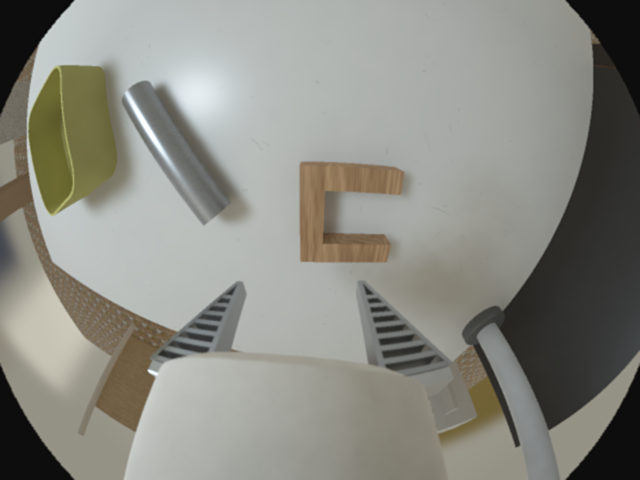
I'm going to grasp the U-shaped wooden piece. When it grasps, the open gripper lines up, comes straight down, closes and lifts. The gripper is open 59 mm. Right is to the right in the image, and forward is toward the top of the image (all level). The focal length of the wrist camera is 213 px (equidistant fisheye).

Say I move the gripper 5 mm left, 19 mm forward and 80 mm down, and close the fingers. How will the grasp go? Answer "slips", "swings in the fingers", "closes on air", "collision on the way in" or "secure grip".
secure grip

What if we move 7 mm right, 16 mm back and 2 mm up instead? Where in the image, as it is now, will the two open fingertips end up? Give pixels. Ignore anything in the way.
(262, 311) and (366, 309)

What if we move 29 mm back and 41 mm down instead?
(266, 280) and (344, 279)

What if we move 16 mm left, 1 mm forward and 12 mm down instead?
(224, 272) and (325, 272)

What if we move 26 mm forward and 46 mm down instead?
(257, 209) and (348, 207)

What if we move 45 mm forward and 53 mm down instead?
(257, 179) and (348, 176)

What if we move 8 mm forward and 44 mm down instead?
(260, 235) and (347, 234)

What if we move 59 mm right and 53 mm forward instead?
(367, 186) and (479, 194)

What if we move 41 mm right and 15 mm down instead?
(320, 270) and (416, 266)
